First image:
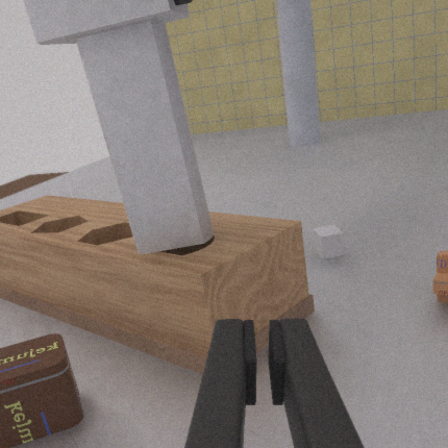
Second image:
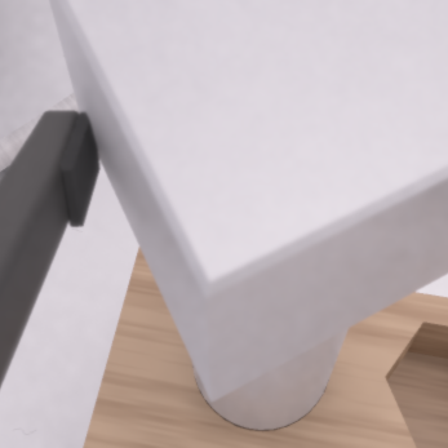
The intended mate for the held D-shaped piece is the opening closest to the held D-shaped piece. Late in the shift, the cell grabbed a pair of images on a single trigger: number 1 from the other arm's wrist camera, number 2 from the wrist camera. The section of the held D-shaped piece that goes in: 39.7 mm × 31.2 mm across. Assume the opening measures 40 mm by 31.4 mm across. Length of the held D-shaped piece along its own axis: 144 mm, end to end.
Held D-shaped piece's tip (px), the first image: (175, 241)
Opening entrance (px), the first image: (175, 243)
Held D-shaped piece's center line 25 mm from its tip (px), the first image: (163, 194)
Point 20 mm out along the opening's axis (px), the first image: (168, 205)
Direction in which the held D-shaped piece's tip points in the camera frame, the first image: [0.21, 0.90, 0.38]
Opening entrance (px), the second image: (261, 354)
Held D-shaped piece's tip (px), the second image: (261, 353)
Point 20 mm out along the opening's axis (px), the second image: (261, 333)
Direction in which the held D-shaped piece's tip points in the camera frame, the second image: [-0.03, 0.62, 0.79]
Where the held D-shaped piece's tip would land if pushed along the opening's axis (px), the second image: (261, 354)
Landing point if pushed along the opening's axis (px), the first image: (176, 243)
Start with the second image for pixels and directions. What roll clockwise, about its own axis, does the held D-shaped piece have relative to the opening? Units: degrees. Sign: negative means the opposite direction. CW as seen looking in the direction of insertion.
-37.8
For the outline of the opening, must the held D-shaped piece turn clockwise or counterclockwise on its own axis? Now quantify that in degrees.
Clockwise, 37.8 deg
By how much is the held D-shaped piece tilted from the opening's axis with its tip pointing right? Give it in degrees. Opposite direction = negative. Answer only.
-2.7
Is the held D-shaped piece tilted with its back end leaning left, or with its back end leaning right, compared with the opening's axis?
Right
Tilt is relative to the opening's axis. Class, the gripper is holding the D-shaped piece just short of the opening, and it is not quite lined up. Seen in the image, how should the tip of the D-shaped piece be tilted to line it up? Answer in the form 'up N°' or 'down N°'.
up 1.9°
